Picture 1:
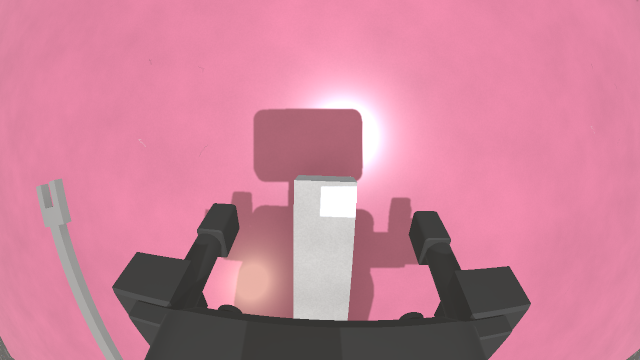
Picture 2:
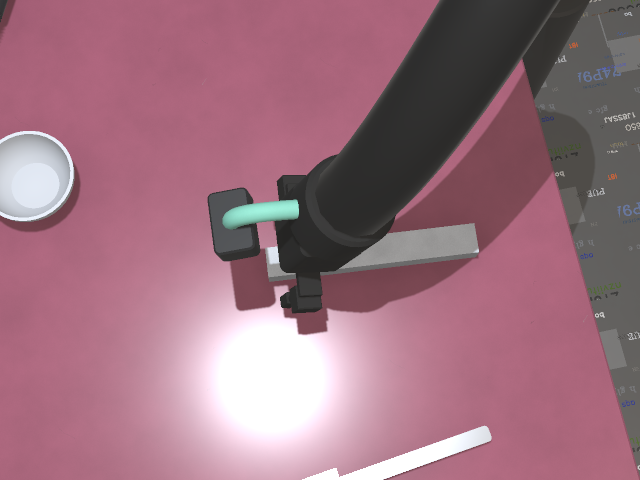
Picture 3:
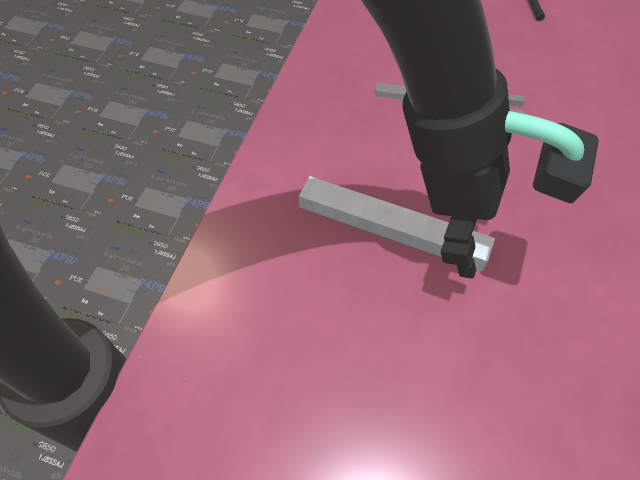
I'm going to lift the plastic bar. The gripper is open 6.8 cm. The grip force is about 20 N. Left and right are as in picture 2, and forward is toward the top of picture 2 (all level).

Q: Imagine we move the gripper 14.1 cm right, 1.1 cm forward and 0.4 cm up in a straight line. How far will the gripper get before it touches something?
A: All the way
